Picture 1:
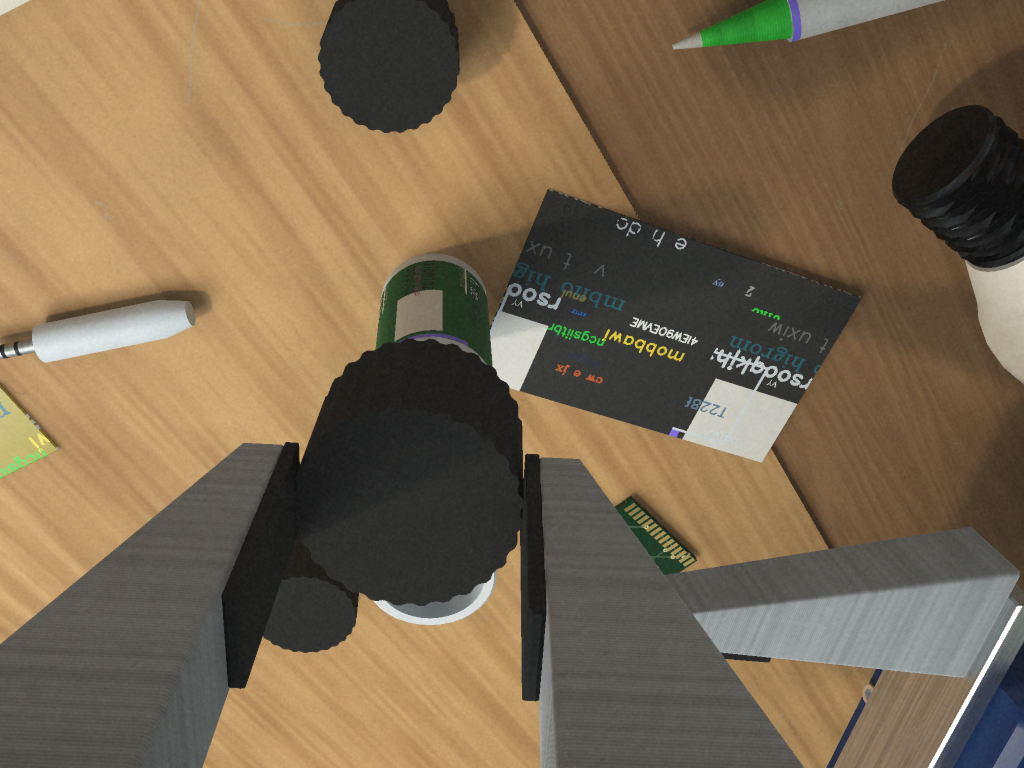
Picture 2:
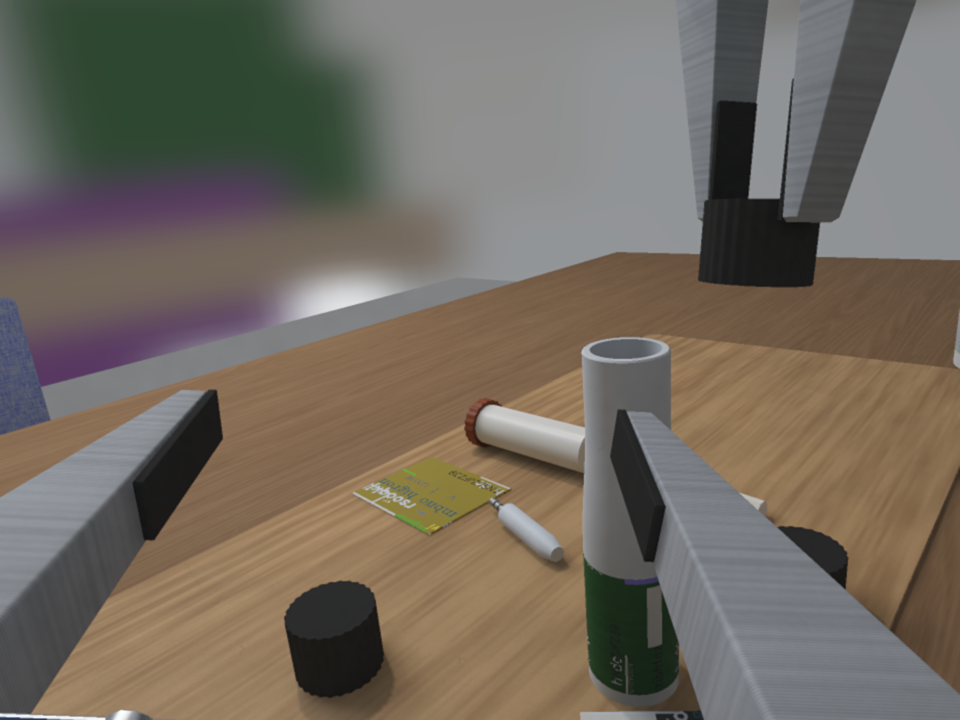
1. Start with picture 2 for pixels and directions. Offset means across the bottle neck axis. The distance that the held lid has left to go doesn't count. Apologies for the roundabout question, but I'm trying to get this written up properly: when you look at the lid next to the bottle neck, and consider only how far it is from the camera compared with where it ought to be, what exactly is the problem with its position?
It's too far from the camera
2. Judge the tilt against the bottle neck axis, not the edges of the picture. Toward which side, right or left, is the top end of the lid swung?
right
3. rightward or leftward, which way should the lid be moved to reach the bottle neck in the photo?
leftward
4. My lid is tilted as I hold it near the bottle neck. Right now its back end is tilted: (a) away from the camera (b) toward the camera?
a
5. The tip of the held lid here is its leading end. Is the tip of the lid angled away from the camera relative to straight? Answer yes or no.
no
